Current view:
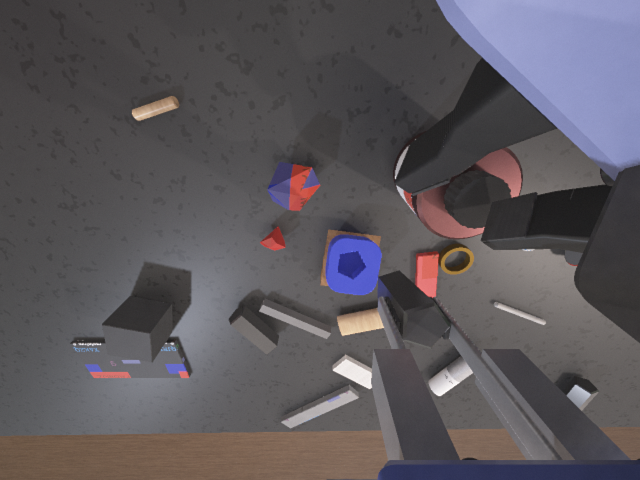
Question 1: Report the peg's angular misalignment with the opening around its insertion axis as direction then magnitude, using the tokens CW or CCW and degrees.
CCW 8
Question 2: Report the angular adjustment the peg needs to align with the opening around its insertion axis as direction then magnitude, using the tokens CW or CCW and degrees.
CW 8
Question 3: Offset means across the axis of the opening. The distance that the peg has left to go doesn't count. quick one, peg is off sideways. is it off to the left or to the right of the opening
to the right
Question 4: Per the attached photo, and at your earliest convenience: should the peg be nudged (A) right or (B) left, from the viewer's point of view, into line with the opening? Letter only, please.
B
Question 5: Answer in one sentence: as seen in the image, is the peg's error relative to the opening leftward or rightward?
Its error is rightward.
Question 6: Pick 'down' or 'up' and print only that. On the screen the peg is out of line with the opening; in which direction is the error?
down
